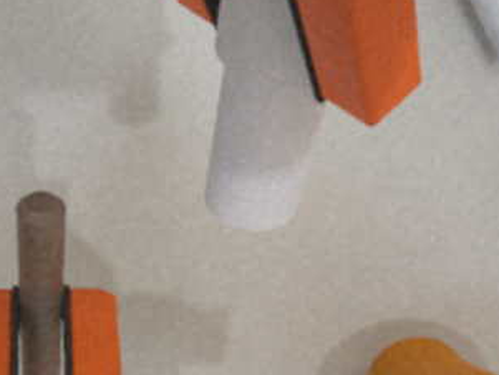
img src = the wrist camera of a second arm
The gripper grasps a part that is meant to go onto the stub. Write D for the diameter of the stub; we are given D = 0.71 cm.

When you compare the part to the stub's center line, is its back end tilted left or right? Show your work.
Leading end at (250, 200)
20 mm back along its center line: (278, 69)
If it were straight, that would be at (286, 69)
The difference has a component of 8.2 px left
At about 8.84 px/mm, that's 8.2 / 8.84 = 0.9 mm
Its back end leans asin(0.9 / 20) = 3° that way, so its leading end points right
Answer: left

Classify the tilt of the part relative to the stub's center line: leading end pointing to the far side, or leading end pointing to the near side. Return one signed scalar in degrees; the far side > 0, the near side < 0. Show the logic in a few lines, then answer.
Leading end at (250, 200)
20 mm back along its center line: (278, 69)
If it were straight, that would be at (286, 69)
The difference has a component of 1.0 px to the near side
At about 4.71 px/mm, that's 1.0 / 4.71 = 0.2 mm
Its back end leans asin(0.2 / 20) = 1° that way, so its leading end points to the far side
Answer: 1
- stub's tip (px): (41, 201)
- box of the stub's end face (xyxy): [24, 191, 57, 212]
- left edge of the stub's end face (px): (25, 199)
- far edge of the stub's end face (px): (43, 191)
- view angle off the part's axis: 50°
